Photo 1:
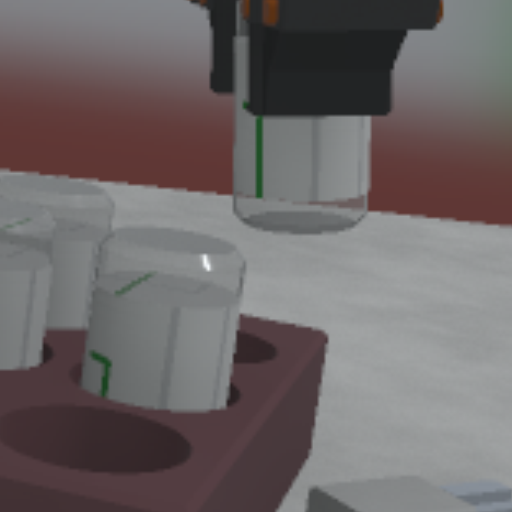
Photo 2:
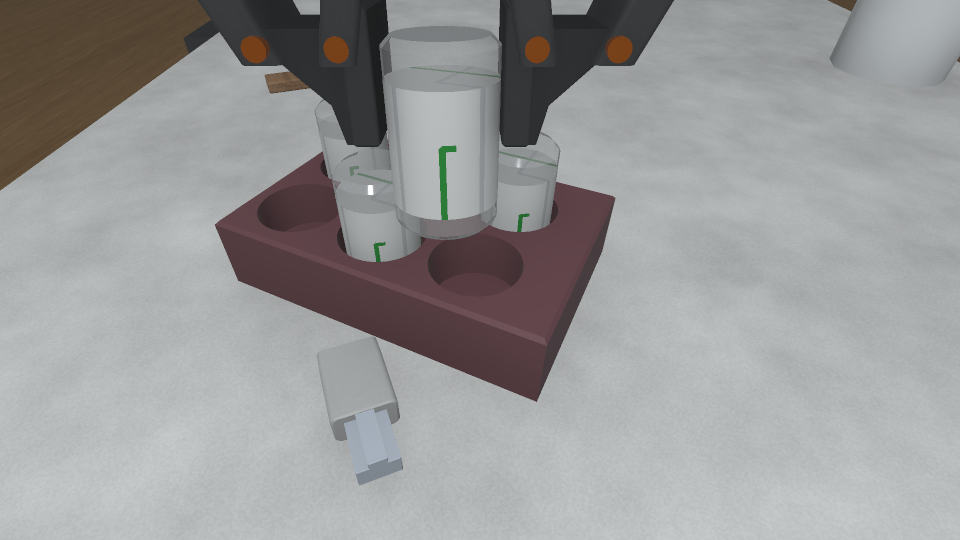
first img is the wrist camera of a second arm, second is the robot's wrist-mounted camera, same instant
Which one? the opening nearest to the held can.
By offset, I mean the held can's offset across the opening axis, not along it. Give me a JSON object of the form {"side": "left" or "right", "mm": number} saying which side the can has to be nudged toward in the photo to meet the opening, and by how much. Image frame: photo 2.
{"side": "right", "mm": 8.0}
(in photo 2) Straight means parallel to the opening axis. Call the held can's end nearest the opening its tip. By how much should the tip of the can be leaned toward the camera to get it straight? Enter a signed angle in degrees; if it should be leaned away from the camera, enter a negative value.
-8°
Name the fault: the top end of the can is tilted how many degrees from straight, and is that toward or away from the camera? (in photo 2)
8 degrees away from the camera
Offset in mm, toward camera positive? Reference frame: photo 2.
13.4 mm
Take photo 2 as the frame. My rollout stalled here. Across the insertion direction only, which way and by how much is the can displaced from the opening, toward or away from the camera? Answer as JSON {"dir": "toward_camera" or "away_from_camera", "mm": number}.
{"dir": "toward_camera", "mm": 13.4}
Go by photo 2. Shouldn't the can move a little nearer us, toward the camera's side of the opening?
No
